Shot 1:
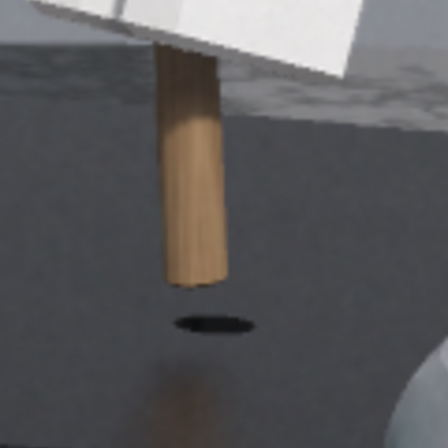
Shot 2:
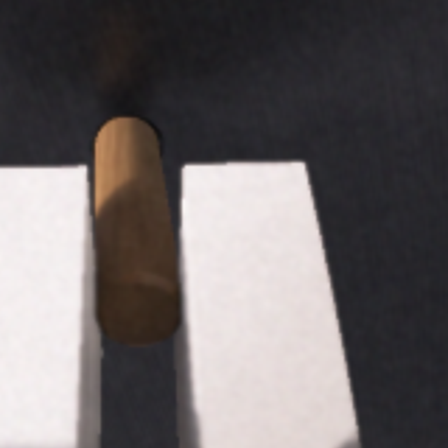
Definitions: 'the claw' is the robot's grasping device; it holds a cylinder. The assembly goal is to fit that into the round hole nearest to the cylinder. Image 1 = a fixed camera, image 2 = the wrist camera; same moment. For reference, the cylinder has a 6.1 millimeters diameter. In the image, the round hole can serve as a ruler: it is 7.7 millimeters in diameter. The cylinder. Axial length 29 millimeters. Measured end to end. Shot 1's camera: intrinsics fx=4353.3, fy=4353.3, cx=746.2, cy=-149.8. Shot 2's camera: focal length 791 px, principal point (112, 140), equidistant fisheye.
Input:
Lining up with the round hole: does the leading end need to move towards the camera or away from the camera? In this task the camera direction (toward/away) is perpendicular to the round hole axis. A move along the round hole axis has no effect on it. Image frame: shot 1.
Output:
Away
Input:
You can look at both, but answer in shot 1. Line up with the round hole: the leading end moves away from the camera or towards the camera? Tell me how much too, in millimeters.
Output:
1.9 mm away
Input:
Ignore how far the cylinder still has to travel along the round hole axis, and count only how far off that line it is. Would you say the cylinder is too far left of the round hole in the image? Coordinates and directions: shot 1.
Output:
Yes
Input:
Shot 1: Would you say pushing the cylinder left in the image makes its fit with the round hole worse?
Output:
Yes
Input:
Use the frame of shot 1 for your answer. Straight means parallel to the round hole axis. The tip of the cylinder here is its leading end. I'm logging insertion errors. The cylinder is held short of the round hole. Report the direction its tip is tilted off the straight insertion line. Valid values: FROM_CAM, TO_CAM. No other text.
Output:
FROM_CAM
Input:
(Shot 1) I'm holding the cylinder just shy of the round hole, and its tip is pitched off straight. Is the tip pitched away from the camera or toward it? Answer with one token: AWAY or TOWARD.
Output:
AWAY
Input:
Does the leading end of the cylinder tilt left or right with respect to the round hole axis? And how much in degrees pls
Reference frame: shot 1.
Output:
6 deg right
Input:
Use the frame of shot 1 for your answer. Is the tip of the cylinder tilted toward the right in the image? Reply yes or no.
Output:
yes
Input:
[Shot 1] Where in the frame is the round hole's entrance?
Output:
(214, 324)
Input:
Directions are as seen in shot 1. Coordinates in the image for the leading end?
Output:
(195, 281)
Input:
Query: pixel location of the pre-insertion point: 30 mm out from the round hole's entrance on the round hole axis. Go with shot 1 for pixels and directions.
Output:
(233, 11)
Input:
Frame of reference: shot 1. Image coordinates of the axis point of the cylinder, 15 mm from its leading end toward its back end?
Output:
(188, 125)
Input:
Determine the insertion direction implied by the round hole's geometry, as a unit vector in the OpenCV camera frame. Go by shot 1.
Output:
[-0.07, 0.99, 0.12]
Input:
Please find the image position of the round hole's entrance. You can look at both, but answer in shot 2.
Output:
(127, 146)
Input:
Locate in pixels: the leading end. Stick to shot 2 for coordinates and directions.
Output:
(126, 143)
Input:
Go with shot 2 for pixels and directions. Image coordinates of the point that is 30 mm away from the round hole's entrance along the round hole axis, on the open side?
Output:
(126, 345)
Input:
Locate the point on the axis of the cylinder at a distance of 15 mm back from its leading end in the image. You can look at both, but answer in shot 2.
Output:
(132, 216)
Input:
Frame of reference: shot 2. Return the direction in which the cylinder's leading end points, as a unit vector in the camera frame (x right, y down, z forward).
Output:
[-0.01, -0.39, 0.92]
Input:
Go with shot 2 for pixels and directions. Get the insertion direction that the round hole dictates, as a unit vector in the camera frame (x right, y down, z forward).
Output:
[0.02, -0.48, 0.88]
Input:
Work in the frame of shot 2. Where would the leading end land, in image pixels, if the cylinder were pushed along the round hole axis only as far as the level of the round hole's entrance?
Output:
(126, 122)
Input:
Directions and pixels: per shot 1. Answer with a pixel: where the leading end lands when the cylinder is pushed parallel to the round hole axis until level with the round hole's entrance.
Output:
(192, 328)
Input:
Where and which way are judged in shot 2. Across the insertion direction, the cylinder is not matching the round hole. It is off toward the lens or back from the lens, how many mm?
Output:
Toward the lens, 2.8 mm.
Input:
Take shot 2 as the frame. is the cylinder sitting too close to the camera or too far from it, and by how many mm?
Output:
too close to the camera, 2.8 mm
